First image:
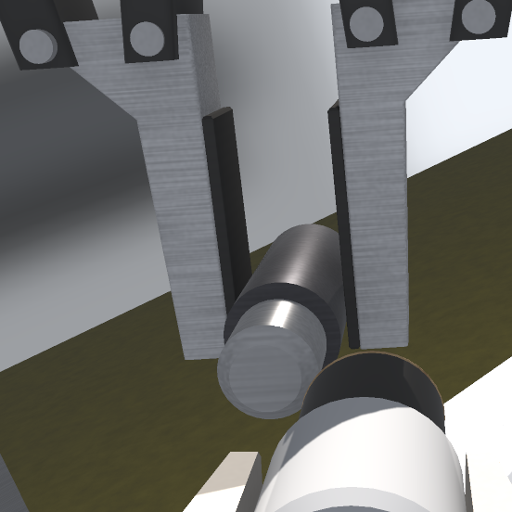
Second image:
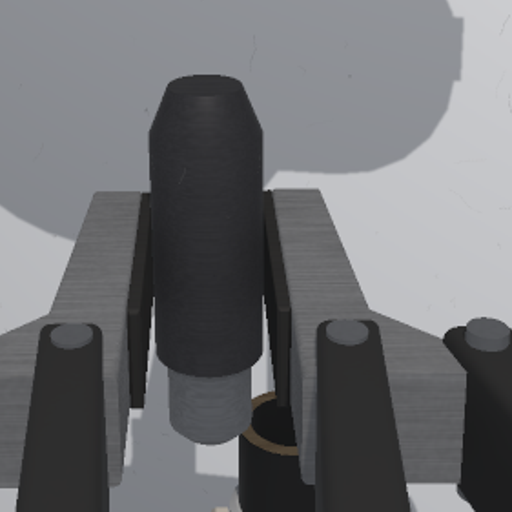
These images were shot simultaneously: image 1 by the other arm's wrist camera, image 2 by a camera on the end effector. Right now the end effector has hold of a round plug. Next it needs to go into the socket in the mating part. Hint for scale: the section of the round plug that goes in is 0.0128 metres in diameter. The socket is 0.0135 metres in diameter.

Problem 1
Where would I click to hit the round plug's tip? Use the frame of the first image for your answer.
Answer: (265, 378)
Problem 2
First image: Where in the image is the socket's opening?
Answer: (373, 418)
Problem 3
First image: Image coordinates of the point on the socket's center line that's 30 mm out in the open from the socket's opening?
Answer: (382, 332)
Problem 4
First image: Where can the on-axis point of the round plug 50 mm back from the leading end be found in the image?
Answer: (312, 266)
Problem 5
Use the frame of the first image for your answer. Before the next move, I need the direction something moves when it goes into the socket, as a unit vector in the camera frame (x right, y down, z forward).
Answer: [0.00, 0.25, -0.97]
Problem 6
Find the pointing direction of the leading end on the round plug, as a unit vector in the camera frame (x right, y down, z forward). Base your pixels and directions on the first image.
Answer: [0.00, 0.25, -0.97]
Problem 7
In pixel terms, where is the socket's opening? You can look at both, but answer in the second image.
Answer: (292, 420)
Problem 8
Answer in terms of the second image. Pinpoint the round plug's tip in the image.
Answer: (210, 427)
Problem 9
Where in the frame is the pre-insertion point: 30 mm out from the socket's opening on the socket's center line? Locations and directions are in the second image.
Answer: (293, 250)
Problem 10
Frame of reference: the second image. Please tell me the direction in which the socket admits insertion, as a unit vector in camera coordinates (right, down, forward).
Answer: [0.02, 0.96, 0.29]
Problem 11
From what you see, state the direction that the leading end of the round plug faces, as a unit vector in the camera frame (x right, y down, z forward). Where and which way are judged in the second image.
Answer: [0.02, 0.96, 0.29]
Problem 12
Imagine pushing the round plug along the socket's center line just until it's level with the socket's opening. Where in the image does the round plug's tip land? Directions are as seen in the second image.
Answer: (211, 441)
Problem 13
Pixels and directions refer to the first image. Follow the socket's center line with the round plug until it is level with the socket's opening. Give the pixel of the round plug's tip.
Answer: (261, 387)
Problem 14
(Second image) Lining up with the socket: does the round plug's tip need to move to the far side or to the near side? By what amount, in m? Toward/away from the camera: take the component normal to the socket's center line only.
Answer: Far side, 0.0056 m
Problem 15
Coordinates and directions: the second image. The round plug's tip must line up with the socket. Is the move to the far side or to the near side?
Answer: Far side
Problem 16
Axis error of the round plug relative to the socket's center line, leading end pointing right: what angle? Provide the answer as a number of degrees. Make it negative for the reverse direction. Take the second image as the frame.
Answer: 0
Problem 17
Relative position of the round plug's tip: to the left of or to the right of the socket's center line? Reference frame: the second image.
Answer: Left
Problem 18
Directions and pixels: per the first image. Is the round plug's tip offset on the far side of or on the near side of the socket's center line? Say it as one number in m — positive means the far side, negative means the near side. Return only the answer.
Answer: -0.0006
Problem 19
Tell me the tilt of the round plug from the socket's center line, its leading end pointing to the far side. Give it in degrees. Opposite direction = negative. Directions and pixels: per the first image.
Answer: 0
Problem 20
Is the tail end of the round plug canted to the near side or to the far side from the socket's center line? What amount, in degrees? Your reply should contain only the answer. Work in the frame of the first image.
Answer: 0 degrees
